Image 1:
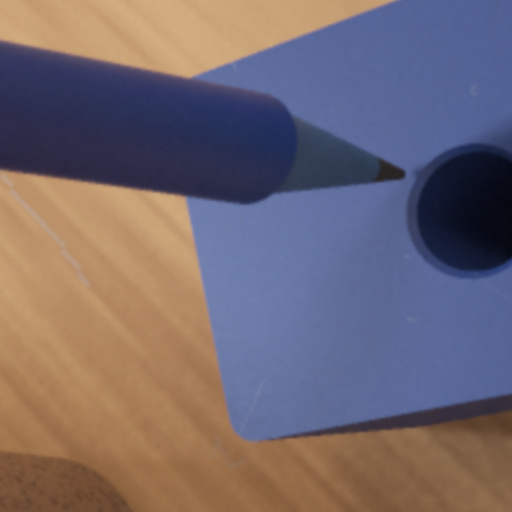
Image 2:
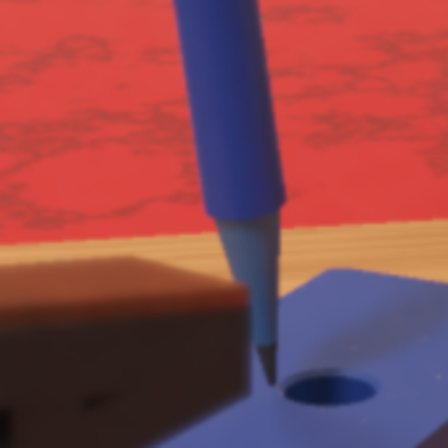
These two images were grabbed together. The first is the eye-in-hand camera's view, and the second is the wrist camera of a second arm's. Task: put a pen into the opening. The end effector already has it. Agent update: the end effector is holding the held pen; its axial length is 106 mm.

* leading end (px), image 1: [401, 174]
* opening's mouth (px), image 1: [471, 211]
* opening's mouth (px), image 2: [329, 386]
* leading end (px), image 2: [272, 384]
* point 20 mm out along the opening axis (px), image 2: [326, 218]
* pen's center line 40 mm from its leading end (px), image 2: [222, 45]
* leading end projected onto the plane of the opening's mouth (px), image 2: [272, 394]
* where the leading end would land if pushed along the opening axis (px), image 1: [407, 175]
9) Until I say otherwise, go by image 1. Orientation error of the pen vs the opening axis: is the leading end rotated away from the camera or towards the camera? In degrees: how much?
towards, 7 degrees
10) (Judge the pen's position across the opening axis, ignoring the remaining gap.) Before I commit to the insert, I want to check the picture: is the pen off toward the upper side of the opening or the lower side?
It's off toward the upper side in the picture.
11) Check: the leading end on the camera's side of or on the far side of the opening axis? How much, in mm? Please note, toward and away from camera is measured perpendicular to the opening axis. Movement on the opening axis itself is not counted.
far side, 6.3 mm
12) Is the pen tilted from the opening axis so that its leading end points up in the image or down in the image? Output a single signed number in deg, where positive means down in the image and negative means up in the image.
2
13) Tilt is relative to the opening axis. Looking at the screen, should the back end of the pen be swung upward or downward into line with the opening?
downward
